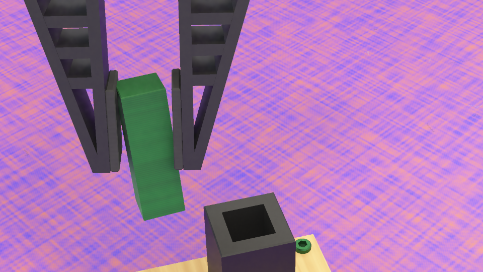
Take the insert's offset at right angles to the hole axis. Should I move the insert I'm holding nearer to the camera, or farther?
I should move it nearer.

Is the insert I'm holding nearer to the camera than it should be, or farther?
It's farther than it should be.

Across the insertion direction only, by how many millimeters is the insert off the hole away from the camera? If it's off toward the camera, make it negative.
+5 mm

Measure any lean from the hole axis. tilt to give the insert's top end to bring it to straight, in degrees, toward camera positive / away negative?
+11°

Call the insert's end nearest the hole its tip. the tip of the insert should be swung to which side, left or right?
left

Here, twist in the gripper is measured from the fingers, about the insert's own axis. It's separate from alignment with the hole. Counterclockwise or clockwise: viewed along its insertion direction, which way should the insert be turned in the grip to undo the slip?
It should be turned clockwise in the grip.

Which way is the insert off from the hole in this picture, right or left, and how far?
Left, 25 mm
